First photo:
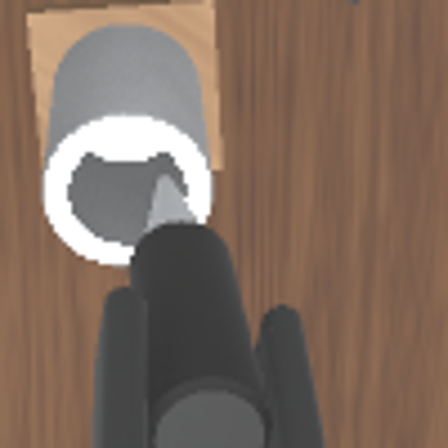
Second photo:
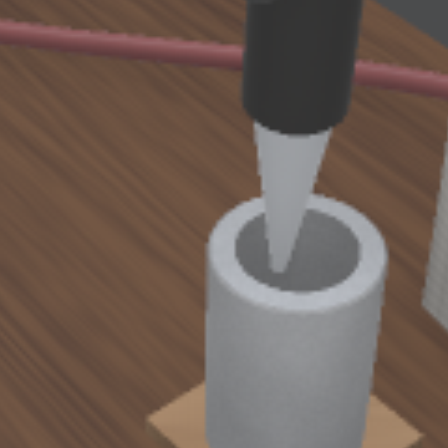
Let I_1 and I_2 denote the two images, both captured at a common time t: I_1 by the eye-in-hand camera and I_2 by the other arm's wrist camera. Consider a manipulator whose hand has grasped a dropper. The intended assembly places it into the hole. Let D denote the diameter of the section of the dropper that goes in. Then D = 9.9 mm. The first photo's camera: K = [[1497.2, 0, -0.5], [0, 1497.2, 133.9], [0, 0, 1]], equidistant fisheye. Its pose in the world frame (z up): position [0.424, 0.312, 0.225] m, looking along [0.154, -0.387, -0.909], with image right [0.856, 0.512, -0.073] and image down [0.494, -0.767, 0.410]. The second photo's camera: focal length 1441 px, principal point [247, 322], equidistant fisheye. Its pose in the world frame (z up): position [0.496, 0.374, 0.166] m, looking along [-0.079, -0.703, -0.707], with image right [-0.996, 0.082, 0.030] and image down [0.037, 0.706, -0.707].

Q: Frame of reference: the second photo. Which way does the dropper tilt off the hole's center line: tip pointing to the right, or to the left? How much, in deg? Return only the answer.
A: left, 2 degrees

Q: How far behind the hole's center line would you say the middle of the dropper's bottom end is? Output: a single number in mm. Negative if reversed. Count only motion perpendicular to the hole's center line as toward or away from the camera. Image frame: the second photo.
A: -5

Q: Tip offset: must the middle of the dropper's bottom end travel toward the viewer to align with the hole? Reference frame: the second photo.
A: no

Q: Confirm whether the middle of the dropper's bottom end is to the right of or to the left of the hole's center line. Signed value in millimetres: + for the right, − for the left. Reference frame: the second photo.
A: -2

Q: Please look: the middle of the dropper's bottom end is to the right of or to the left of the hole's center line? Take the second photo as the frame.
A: left

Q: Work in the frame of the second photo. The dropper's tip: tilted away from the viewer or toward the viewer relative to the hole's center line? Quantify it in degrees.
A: away, 5 degrees

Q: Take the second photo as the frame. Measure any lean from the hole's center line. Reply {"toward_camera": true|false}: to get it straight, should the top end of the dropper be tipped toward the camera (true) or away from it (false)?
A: {"toward_camera": false}
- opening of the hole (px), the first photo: [127, 193]
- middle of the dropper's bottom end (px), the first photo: [164, 182]
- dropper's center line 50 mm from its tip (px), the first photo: [195, 351]
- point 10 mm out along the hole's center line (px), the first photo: [127, 226]
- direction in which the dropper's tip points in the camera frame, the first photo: [0.04, -0.33, 0.94]
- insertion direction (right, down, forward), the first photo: [0.07, -0.41, 0.91]
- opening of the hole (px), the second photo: [297, 248]
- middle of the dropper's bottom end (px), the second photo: [278, 266]
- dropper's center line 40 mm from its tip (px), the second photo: [303, 20]
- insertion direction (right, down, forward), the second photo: [-0.03, 0.71, 0.71]
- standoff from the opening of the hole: 1 mm
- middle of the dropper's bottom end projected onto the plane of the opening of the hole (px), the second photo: [278, 273]
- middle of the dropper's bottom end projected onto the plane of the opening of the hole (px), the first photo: [164, 178]

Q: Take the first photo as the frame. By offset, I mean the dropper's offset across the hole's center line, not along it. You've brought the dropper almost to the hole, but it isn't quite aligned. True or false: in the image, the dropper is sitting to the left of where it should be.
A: False

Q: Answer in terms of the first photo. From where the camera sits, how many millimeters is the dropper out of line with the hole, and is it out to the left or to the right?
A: 5 mm, to the right
